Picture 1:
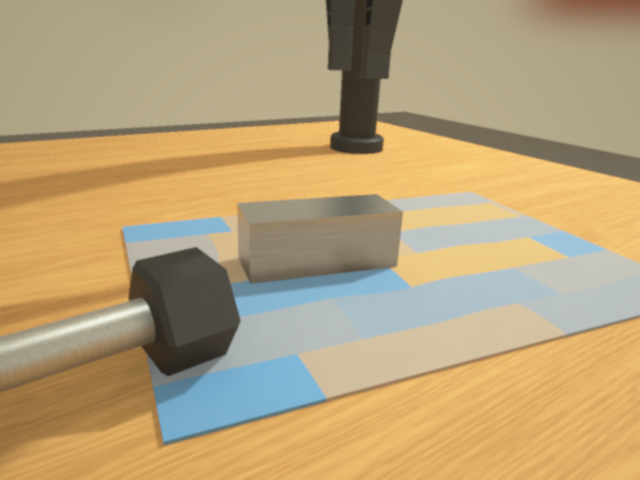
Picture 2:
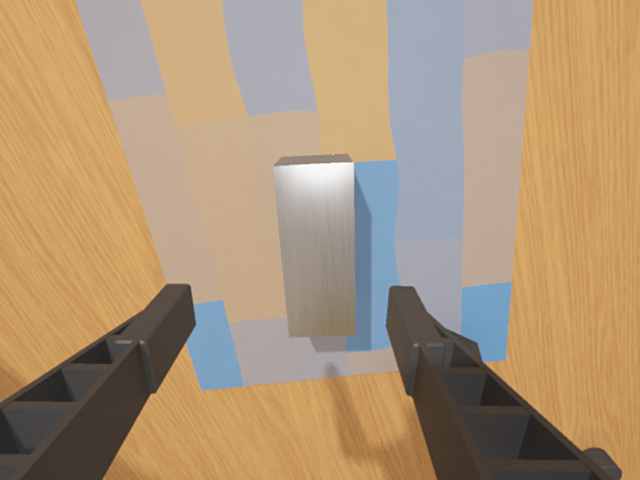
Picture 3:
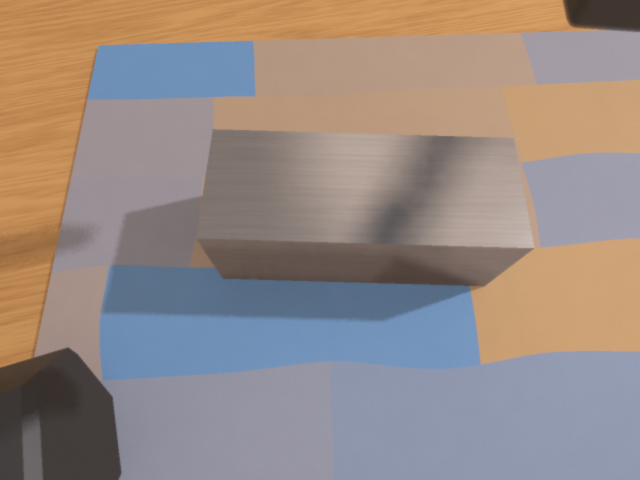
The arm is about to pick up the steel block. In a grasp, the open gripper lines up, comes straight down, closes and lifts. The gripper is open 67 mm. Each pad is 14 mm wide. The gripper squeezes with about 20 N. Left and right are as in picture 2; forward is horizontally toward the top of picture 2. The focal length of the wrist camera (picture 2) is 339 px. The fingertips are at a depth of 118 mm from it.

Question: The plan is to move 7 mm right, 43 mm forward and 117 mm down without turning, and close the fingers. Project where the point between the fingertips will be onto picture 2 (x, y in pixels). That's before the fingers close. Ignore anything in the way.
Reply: [315, 146]

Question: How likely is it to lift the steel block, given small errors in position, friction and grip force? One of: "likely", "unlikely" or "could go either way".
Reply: unlikely

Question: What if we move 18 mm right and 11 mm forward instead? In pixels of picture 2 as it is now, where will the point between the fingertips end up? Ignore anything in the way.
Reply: [343, 279]

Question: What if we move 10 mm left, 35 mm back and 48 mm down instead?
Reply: [280, 314]

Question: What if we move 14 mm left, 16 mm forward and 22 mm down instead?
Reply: [257, 239]

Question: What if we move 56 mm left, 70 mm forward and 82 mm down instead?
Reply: [189, 97]

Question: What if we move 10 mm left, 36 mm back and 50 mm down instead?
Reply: [280, 314]

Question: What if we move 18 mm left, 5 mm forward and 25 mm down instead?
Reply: [252, 264]

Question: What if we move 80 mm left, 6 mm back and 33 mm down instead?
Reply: [117, 277]

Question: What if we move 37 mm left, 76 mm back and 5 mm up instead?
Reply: [206, 471]
